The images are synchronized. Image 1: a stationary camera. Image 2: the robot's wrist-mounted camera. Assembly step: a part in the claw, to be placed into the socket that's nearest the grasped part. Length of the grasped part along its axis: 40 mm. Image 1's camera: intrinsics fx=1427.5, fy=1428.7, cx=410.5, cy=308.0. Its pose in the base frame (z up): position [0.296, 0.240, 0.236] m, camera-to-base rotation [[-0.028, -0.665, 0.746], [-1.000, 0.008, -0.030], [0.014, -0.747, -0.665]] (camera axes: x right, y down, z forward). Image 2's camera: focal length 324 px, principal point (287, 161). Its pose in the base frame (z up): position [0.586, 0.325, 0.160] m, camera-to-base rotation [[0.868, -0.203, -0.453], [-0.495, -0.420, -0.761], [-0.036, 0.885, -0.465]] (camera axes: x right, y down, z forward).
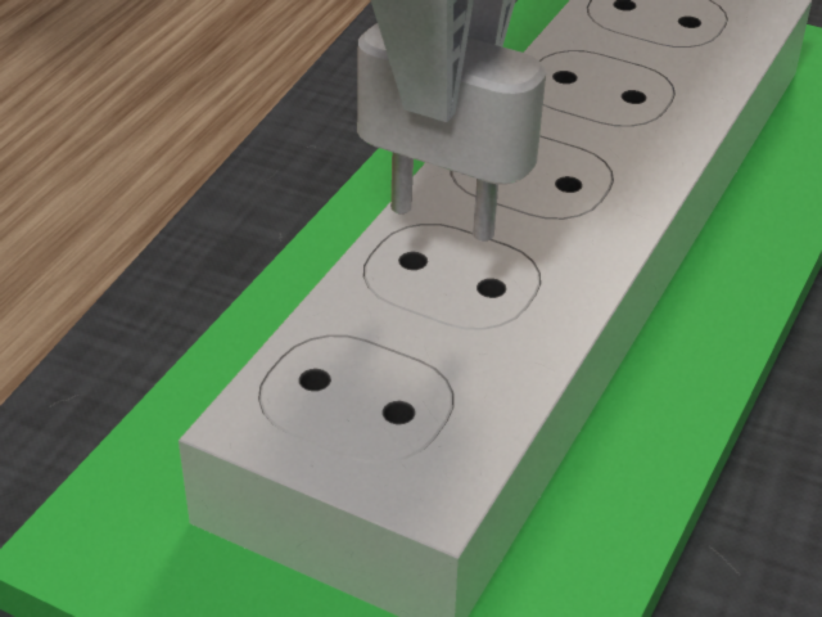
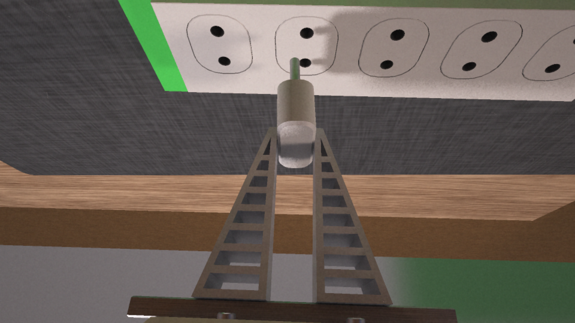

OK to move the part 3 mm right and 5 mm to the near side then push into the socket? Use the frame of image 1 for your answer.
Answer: No. That move goes the wrong way. Swing the part's back end 2 degrees to the near side, pivoting on its tip. Shift the part 3 mm right and 5 mm to the far side. Then push it straight in.
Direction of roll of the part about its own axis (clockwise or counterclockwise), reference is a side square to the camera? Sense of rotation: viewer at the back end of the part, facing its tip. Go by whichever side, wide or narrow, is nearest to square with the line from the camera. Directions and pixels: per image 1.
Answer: Clockwise
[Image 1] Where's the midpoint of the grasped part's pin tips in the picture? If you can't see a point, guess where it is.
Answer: (441, 222)
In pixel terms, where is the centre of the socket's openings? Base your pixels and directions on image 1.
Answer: (451, 274)
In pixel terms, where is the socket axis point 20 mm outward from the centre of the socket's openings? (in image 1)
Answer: (455, 200)
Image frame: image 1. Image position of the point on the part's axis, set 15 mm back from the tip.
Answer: (445, 161)
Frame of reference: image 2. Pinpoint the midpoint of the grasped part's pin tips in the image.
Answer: (294, 75)
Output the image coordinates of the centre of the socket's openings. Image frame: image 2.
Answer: (305, 48)
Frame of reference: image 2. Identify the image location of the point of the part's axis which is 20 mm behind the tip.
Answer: (295, 109)
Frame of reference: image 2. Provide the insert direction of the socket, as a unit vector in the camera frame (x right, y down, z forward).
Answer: [0.04, -0.88, 0.46]
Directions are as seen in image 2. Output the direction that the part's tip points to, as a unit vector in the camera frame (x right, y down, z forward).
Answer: [-0.01, -0.88, 0.47]
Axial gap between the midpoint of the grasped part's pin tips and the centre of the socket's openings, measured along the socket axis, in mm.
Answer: 18 mm
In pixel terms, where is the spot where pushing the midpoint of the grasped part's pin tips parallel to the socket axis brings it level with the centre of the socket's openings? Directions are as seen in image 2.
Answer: (295, 48)
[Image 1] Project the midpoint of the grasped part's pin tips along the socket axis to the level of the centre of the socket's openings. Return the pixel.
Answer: (439, 287)
